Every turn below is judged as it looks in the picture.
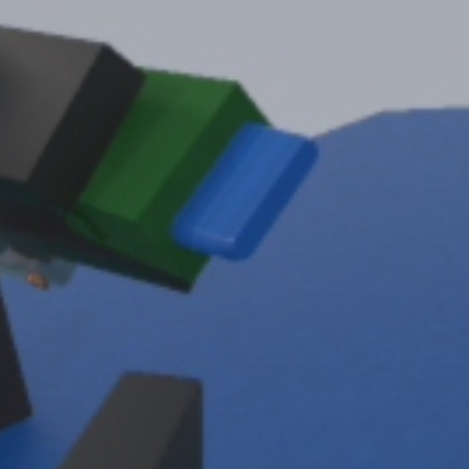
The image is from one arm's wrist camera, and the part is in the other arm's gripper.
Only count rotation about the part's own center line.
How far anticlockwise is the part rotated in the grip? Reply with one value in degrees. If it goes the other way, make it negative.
-9
